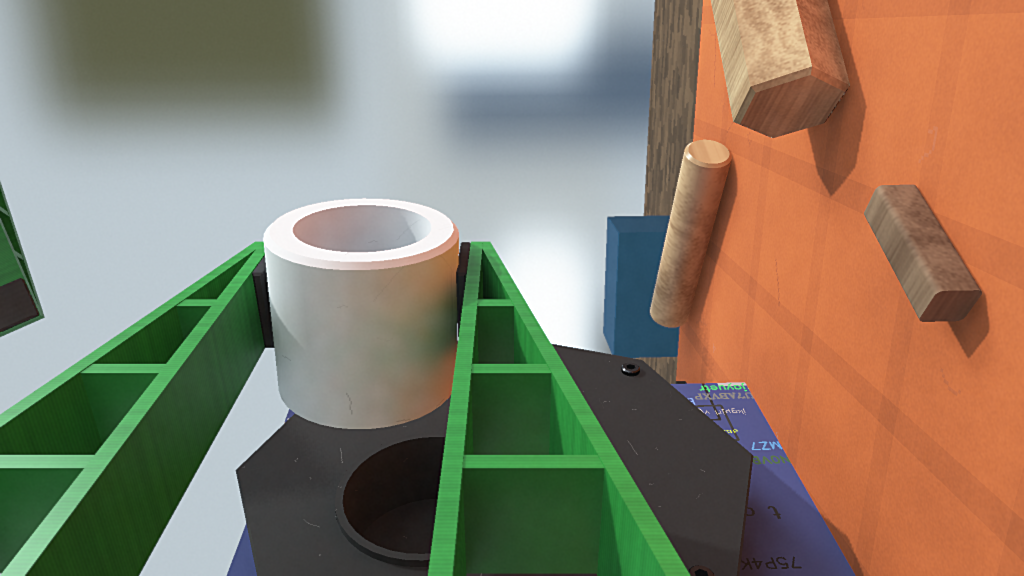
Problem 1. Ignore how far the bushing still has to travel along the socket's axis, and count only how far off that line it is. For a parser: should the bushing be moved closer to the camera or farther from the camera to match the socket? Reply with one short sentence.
It should be moved farther from the camera.
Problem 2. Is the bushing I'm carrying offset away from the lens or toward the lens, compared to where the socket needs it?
It's offset toward the lens.
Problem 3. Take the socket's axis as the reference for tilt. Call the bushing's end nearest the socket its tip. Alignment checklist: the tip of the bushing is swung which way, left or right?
left
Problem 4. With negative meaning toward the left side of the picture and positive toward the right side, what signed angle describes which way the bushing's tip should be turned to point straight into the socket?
+2.8°
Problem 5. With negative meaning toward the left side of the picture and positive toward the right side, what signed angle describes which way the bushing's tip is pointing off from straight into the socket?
-2.8°
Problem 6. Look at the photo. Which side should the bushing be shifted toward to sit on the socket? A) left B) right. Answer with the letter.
B
